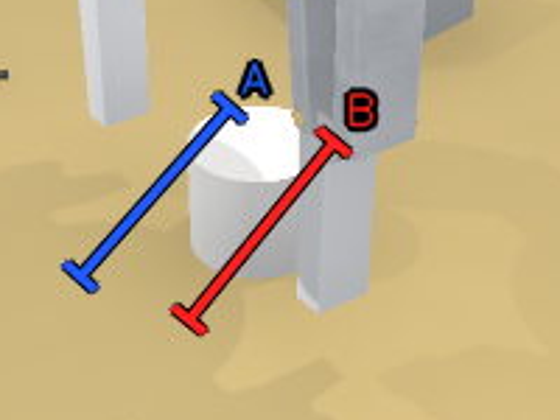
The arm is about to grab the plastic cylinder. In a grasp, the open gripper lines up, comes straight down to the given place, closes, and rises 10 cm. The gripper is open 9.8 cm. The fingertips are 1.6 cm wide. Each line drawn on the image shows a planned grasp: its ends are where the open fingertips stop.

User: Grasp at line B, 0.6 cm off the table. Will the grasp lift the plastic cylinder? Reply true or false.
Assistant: true
